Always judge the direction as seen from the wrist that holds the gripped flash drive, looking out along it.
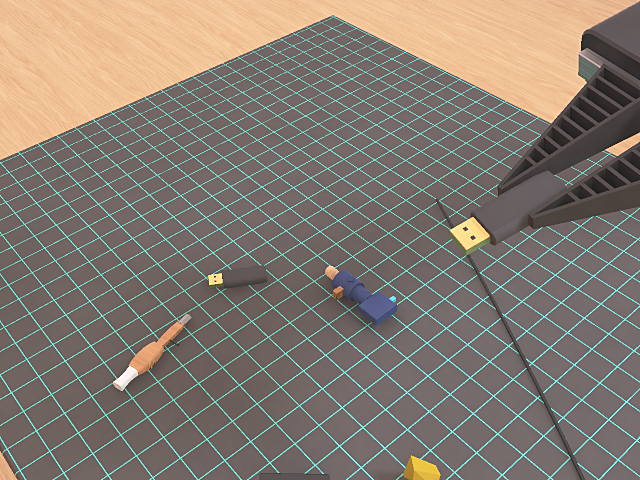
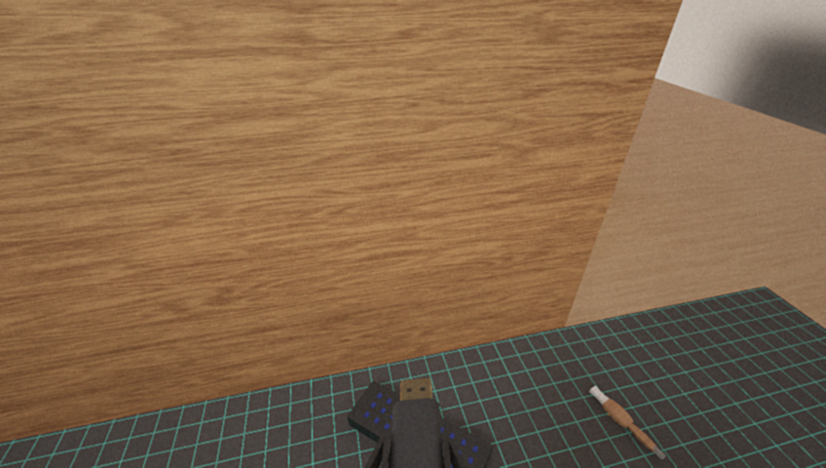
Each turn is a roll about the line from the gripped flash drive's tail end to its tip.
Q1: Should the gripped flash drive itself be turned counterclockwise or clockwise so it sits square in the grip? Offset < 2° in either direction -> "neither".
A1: Clockwise

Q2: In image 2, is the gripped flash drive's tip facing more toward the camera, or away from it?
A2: Away

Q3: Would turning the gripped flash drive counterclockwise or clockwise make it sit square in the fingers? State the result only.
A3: Clockwise
